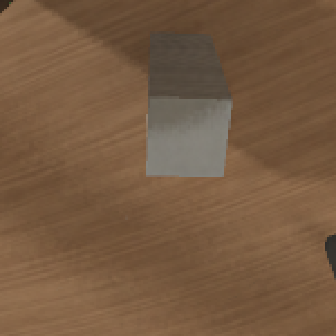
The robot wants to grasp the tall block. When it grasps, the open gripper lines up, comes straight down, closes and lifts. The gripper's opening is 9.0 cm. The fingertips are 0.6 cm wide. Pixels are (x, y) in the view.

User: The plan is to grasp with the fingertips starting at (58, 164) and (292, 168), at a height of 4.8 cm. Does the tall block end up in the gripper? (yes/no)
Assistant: no
